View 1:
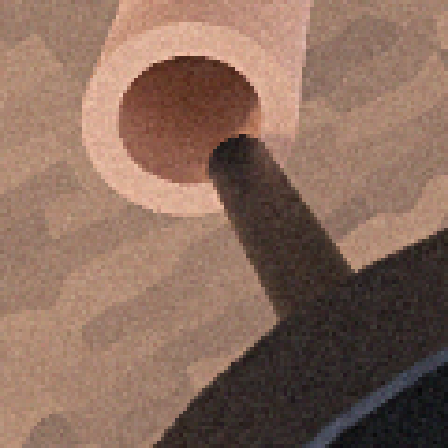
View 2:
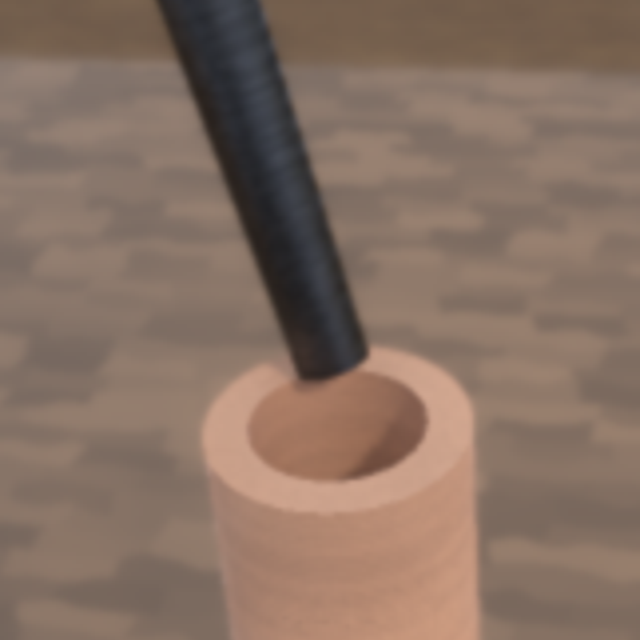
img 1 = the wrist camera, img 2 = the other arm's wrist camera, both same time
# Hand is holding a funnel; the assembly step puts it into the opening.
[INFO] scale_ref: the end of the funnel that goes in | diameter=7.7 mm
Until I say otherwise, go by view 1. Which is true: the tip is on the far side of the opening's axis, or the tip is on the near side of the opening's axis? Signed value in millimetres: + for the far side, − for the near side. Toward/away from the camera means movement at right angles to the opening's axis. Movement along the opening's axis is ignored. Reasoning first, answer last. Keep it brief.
View 1: tip at (238, 164), opening at (190, 120)
View 2: tip at (333, 363), opening at (337, 423)
Let g be the gap along the axis, d the offset away from view 1's camera, and s the offset to the right in view 1
s ≈ 5.3 mm
In view 1 it looks 3.3 mm out along the axis: 0.44 g + 0.9 d - 0.03 s = 3.3
In view 2 it looks 4.7 mm out along the axis: 0.79 g + 0.32 d + 0.52 s = 4.7
Solving: g = 1.1 mm, d = 3.3 mm
=> 3.3

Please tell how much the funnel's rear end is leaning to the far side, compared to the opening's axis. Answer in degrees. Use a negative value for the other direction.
-5

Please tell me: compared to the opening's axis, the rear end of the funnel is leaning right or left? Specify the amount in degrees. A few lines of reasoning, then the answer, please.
Tip at (238, 164)
30 mm back along its center line: (326, 311)
If it were straight, that would be at (208, 333)
The difference has a component of 111.4 px right
At about 12.32 px/mm, that's 111.4 / 12.32 = 9.0 mm
Its rear end leans asin(9.0 / 30) = 17° that way, so its tip points left
=> Right, 17°

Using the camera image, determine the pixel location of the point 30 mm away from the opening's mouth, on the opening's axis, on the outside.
(150, 281)

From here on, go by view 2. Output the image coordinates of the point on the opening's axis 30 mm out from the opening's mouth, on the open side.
(305, 55)

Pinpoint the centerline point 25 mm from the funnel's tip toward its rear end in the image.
(229, 62)

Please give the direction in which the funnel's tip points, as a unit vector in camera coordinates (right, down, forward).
[0.29, 0.89, 0.34]

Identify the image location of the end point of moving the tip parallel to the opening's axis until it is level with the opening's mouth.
(334, 374)

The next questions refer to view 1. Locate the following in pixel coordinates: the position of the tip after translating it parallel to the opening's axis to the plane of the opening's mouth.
(239, 159)
